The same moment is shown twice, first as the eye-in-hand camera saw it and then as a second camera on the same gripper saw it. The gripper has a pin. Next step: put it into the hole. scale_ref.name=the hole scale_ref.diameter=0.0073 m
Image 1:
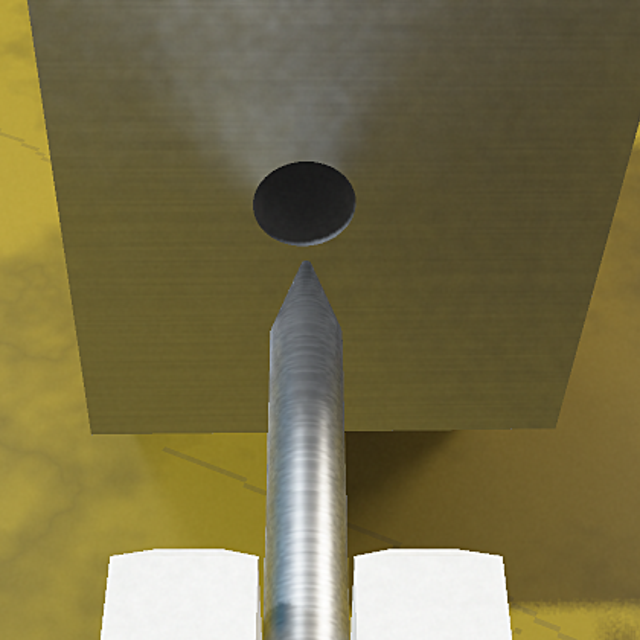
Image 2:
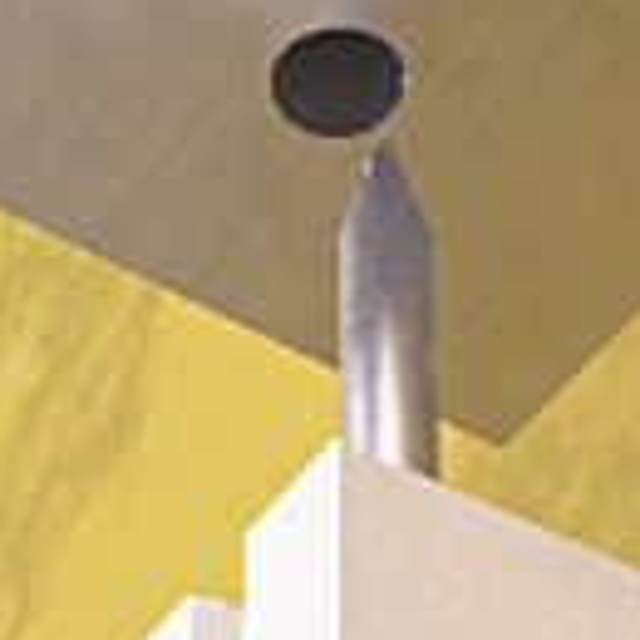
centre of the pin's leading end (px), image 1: [306, 264]
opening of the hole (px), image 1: [304, 205]
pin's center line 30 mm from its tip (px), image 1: [306, 611]
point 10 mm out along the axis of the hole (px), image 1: [311, 300]
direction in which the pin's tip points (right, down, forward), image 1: [0.00, -0.80, 0.60]
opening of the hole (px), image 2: [338, 83]
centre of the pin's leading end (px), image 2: [384, 144]
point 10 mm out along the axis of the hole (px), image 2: [345, 209]
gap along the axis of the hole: 3.2 mm
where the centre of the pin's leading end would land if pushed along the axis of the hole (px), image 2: [381, 105]
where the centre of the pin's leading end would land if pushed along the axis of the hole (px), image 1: [304, 235]

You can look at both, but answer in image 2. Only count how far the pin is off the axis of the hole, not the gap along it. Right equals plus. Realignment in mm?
-2.2 mm

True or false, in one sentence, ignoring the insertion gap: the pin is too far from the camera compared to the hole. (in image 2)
True, it is too far from the camera.

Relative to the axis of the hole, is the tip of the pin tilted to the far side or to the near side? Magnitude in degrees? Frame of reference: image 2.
near side, 2°

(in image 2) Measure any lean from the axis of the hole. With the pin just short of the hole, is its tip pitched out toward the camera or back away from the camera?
Out toward the camera

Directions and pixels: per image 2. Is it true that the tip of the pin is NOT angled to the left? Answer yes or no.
yes

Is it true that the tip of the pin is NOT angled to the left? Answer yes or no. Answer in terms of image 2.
yes
